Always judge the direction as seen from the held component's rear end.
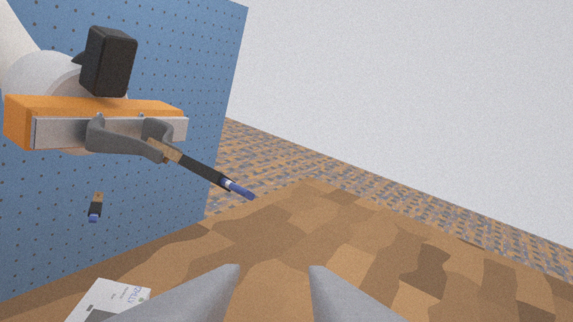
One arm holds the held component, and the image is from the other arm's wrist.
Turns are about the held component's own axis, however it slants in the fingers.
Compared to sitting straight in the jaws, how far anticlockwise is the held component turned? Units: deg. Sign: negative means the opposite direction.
29
